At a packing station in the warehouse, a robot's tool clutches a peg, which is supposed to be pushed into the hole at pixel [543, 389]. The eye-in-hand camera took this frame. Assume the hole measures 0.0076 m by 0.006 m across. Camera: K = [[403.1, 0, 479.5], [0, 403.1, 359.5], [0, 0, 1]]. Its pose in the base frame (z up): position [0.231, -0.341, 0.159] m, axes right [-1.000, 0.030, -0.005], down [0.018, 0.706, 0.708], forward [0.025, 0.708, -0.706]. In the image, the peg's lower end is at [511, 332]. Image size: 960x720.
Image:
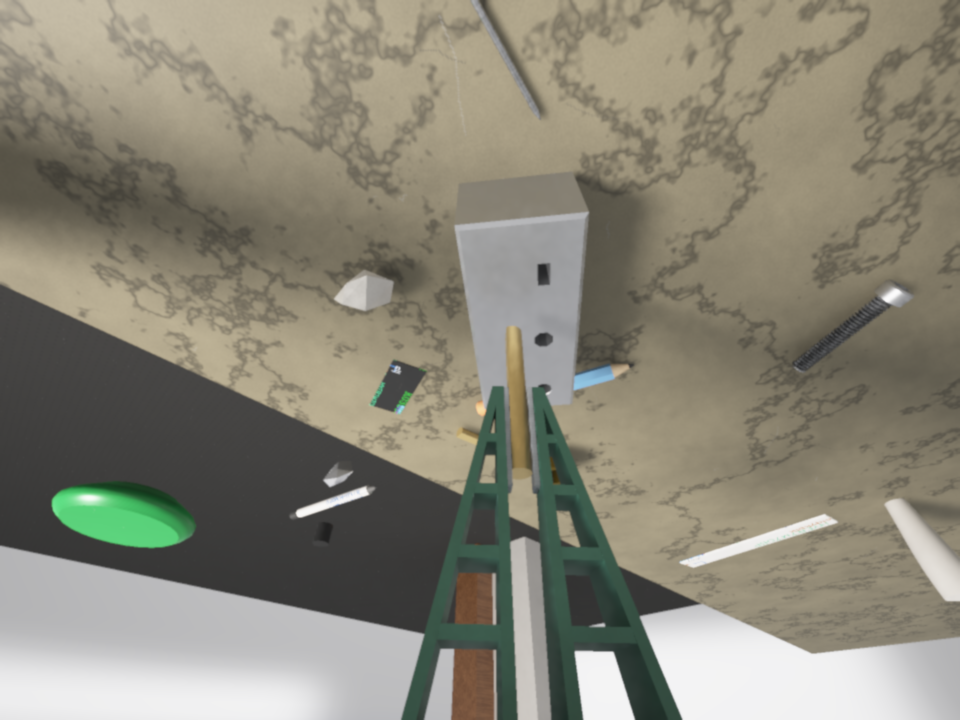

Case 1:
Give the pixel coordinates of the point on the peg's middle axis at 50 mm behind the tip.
[518, 459]
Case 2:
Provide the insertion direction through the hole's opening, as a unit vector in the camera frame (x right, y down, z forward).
[0.00, -0.71, 0.71]
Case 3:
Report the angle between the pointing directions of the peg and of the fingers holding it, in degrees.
0 degrees
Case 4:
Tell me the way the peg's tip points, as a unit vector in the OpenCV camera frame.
[0.01, -0.76, 0.65]
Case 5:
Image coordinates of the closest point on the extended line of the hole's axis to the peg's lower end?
[546, 411]
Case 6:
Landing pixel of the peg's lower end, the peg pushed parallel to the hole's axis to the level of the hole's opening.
[509, 310]
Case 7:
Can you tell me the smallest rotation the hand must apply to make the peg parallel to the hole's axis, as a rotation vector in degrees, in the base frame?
[4, -1, 0]
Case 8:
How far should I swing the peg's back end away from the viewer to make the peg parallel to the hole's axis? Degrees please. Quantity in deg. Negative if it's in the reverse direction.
-4
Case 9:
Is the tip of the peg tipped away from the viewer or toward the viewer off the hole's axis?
toward
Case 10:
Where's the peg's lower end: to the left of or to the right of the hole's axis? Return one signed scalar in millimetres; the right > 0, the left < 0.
-10
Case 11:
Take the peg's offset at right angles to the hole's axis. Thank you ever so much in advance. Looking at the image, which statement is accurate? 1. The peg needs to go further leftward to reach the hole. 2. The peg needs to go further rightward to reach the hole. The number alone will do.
2
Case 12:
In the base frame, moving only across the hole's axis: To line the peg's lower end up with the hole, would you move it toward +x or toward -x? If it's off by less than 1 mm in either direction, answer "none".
-x
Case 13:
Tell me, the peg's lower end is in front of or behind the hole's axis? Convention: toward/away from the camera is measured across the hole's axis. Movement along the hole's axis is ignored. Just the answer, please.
in front
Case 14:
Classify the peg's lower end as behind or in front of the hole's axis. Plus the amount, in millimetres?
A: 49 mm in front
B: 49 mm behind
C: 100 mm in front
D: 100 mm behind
A
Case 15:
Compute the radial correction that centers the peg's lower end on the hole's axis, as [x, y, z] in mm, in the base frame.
[-16.7, 47.1, 0.0]
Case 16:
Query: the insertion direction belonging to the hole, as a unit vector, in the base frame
[0.00, 0.00, -1.00]
